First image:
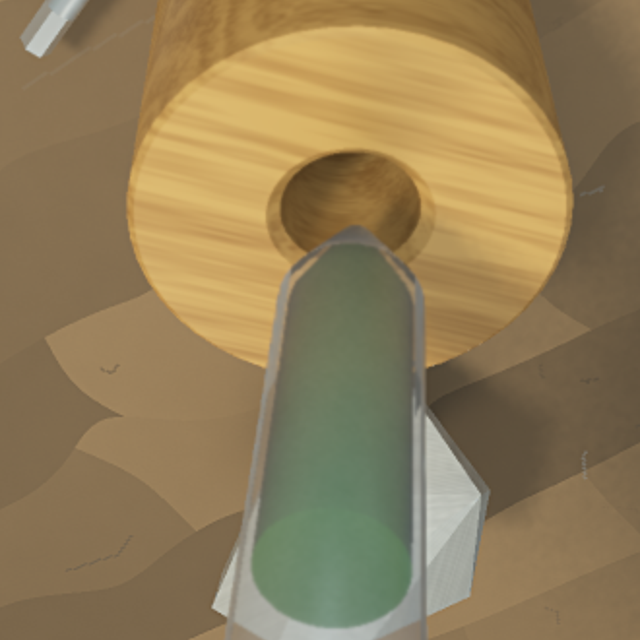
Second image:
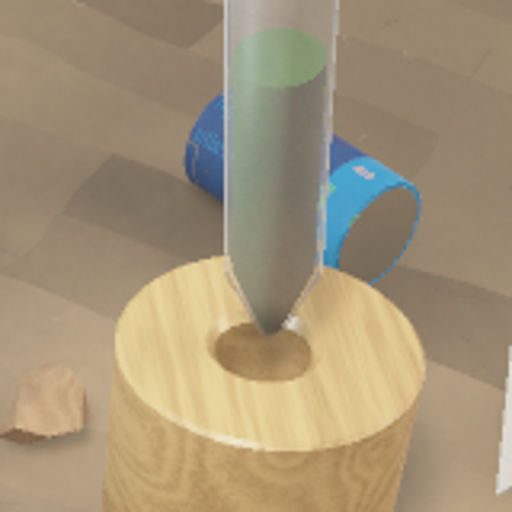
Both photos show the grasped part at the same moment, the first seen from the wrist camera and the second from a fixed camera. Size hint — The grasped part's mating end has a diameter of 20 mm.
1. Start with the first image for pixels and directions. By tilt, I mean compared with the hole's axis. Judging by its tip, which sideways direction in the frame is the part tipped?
Right
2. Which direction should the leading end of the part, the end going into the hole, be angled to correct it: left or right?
left
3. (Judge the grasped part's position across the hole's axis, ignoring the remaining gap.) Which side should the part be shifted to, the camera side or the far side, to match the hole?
The camera side, 1.5 mm.
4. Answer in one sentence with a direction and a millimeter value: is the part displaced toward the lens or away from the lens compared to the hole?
It is displaced 1.5 mm away from the lens.
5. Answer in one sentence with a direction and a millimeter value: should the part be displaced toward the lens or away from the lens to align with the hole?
It should be displaced 1.5 mm toward the lens.
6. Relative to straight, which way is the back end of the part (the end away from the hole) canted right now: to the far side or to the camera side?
Camera side
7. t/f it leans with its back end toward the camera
true
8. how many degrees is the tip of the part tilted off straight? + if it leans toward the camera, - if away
-9°
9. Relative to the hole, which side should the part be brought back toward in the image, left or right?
Left
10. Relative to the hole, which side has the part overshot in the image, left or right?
Right
